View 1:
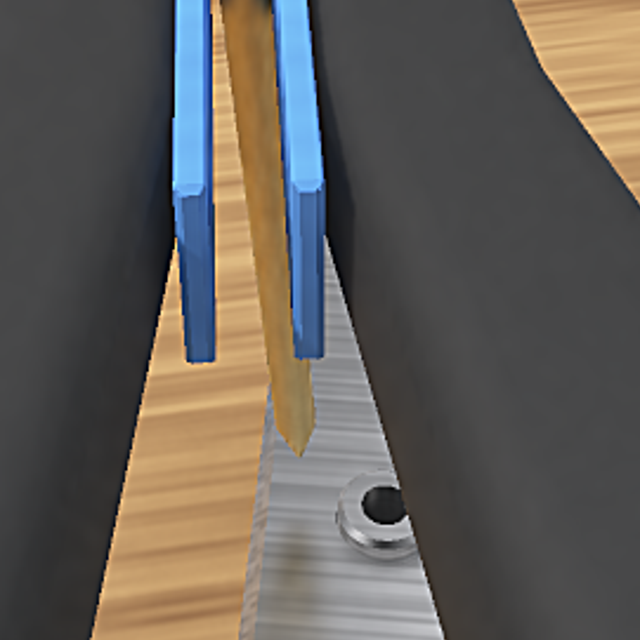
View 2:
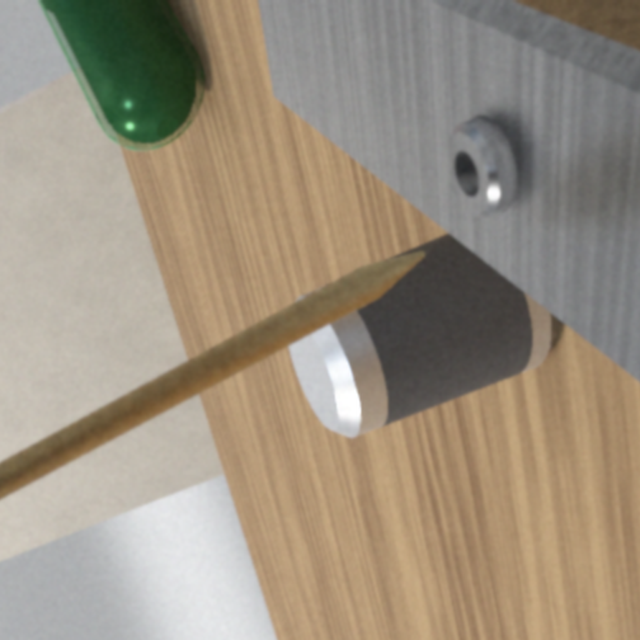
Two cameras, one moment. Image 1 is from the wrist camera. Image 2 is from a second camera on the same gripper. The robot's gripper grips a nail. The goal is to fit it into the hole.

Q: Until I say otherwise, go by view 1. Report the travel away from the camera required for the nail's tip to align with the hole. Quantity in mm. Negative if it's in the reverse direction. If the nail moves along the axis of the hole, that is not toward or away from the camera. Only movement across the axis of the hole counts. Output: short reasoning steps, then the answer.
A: View 1: leading end at (299, 455), hole at (385, 504)
View 2: leading end at (423, 253), hole at (466, 174)
Let g be the gap along the axis, d the offset away from view 1's camera, and s the offset to the right in view 1
s ≈ -5.9 mm
In view 1 it looks 2.9 mm out along the axis: 0.6 g + 0.8 d + 0.03 s = 2.9
In view 2 it looks 3.9 mm out along the axis: 0.93 g + 0.33 d - 0.19 s = 3.9
Solving: g = 2.2 mm, d = 2.2 mm
Final answer: -2.2
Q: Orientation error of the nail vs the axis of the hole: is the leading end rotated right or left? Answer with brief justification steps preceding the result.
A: Leading end at (299, 455)
30 mm back along its center line: (264, 158)
If it were straight, that would be at (294, 116)
The difference has a component of 27.0 px left
At about 17.71 px/mm, that's 27.0 / 17.71 = 1.5 mm
Its tail end leans asin(1.5 / 30) = 3° that way, so its leading end points right
Final answer: right
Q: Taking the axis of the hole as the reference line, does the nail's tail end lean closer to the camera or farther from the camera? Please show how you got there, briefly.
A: Leading end at (299, 455)
30 mm back along its center line: (264, 158)
If it were straight, that would be at (294, 116)
The difference has a component of 39.1 px closer to the camera
At about 11.5 px/mm, that's 39.1 / 11.5 = 3.4 mm
Its tail end leans asin(3.4 / 30) = 7° that way, so its leading end points farther from the camera
Final answer: closer
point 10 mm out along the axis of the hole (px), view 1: (388, 406)
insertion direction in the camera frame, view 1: [0.04, 0.81, 0.59]
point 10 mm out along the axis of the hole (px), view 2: (317, 239)
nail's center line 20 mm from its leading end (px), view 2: (172, 388)
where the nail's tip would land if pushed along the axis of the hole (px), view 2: (455, 240)
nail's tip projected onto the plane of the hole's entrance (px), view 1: (299, 476)
